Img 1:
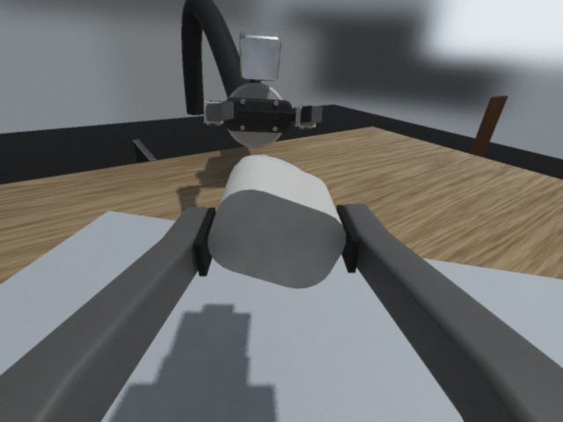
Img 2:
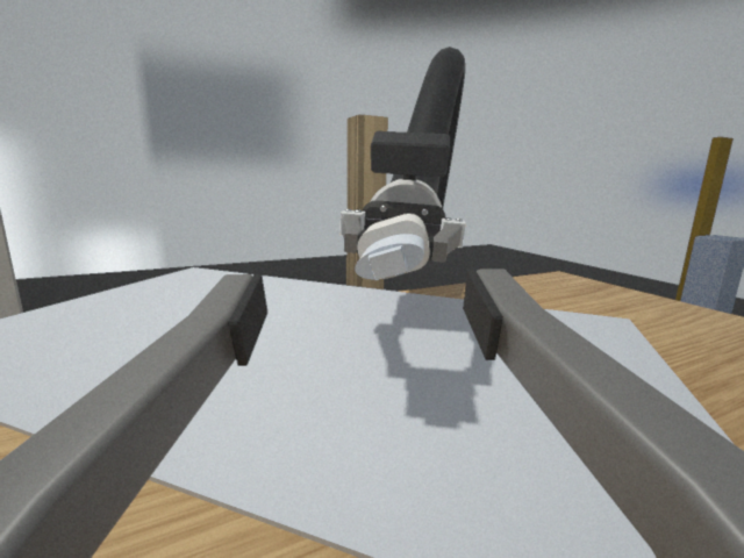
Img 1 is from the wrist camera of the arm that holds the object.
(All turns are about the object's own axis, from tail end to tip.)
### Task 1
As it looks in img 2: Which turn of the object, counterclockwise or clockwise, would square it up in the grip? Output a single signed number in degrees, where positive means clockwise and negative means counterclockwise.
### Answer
22.2

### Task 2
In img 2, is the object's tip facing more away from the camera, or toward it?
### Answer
Toward

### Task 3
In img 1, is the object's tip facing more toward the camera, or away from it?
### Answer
Away

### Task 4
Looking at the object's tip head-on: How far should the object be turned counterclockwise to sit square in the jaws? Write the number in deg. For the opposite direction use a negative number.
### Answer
-22.2
